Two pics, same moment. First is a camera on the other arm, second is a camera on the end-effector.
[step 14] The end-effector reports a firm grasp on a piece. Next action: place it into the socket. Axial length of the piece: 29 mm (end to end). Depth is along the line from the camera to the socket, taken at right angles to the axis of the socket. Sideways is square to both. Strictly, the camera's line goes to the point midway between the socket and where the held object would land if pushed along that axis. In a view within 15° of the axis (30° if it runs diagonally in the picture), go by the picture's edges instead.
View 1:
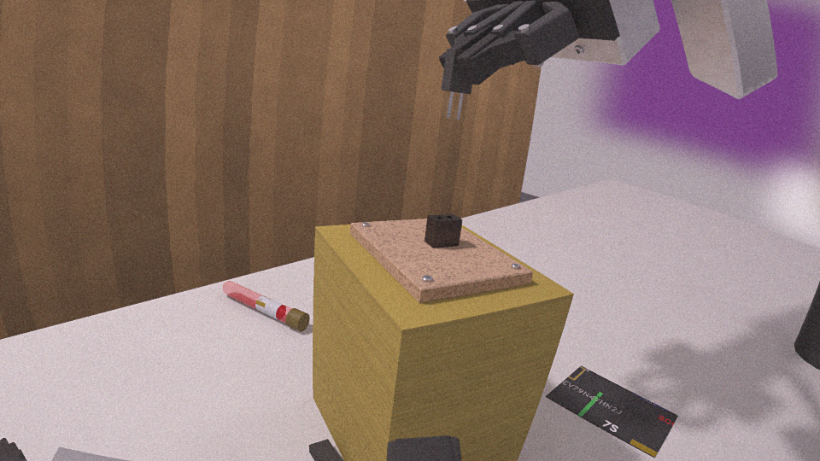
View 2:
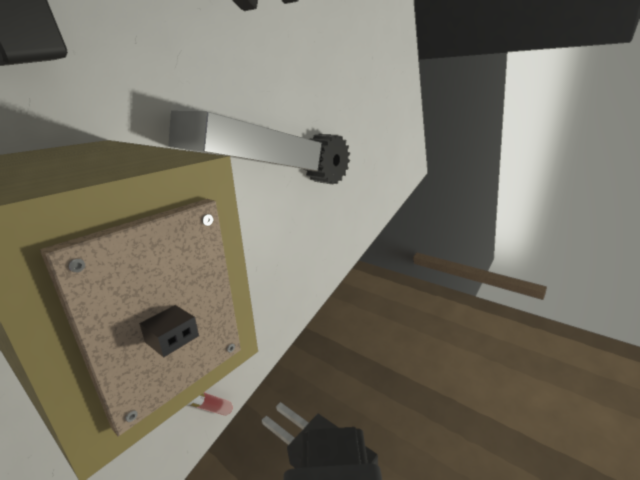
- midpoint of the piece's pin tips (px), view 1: (452, 118)
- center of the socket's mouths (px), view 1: (445, 217)
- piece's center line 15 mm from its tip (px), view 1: (457, 83)
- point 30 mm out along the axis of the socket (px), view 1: (454, 149)
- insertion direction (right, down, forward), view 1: [-0.11, 0.94, 0.33]
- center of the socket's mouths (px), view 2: (179, 336)
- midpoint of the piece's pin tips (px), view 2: (271, 412)
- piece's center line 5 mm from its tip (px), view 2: (285, 423)
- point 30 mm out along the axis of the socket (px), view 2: (238, 378)
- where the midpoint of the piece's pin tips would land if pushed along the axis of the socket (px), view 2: (183, 347)
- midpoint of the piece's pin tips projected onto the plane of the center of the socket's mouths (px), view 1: (439, 214)

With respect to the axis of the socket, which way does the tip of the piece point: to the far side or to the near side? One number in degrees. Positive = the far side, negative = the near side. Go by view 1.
-0.6

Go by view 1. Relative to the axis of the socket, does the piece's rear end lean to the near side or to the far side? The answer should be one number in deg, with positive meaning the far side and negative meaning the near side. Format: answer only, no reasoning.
0.6

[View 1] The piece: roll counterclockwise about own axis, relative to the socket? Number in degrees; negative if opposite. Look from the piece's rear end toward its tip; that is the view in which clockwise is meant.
2.6

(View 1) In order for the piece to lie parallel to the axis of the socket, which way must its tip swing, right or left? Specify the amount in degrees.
right, 1.0°

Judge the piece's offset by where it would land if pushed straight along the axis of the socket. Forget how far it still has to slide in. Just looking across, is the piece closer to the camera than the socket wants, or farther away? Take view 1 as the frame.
farther away

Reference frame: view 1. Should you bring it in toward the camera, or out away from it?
In toward the camera
